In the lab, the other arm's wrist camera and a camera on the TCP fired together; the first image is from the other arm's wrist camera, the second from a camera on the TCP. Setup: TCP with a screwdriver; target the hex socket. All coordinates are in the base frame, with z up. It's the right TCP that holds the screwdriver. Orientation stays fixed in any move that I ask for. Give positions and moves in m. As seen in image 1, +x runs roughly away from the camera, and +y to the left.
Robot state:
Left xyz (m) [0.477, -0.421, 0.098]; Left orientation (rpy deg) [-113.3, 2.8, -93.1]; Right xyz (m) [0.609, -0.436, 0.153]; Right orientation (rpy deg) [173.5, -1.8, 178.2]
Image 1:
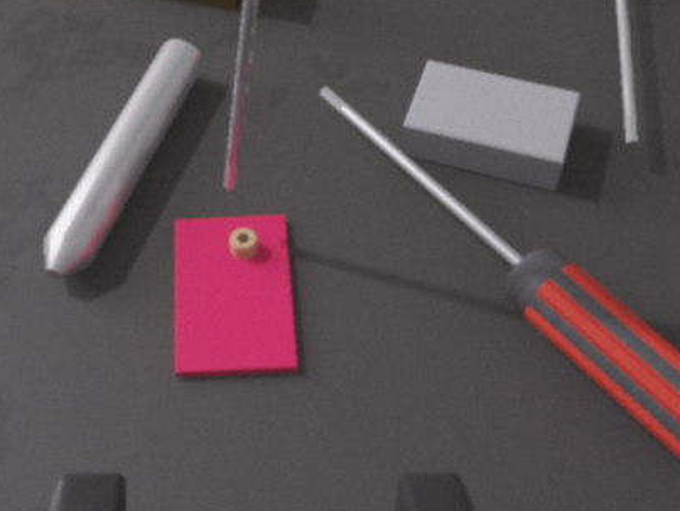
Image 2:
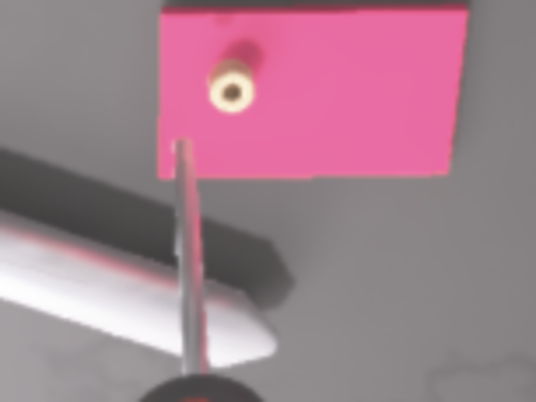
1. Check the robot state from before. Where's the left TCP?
[0.477, -0.421, 0.098]
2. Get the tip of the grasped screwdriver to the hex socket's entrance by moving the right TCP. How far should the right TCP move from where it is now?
[-0.009, -0.003, -0.012]
